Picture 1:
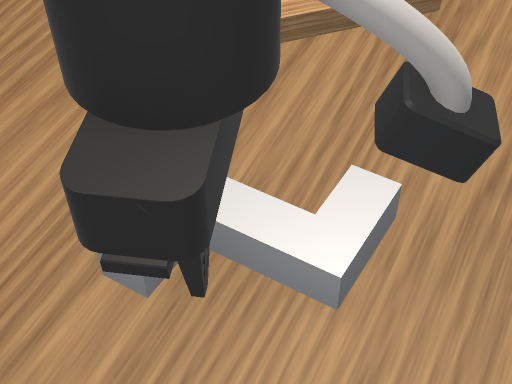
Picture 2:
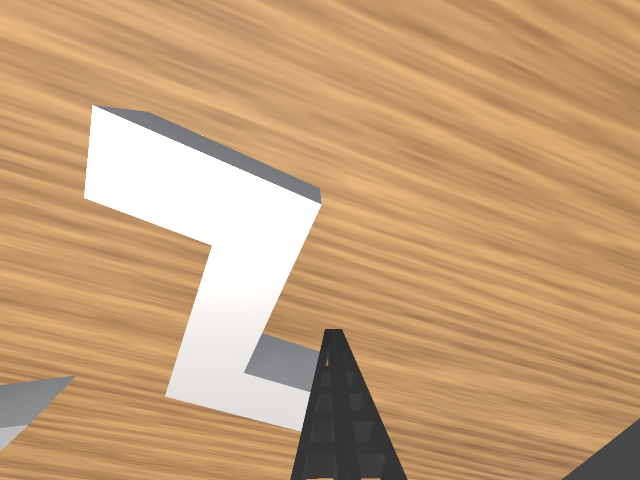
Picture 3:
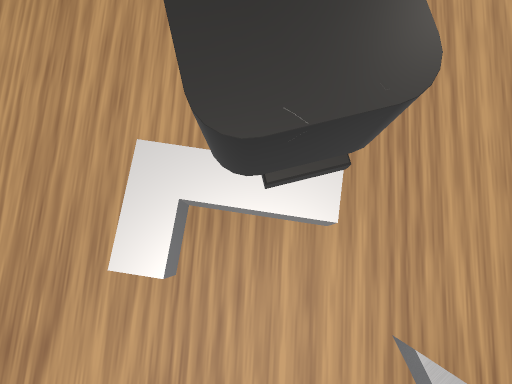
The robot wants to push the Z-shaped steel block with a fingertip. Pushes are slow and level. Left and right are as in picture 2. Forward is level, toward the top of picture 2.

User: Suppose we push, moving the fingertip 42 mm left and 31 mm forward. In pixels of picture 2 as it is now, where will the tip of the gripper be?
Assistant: (231, 276)

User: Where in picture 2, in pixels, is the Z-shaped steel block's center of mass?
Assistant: (238, 297)

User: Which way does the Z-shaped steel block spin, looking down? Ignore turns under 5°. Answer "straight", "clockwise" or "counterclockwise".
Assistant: counterclockwise

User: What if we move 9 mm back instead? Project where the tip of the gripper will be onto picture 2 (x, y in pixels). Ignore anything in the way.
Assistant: (332, 349)
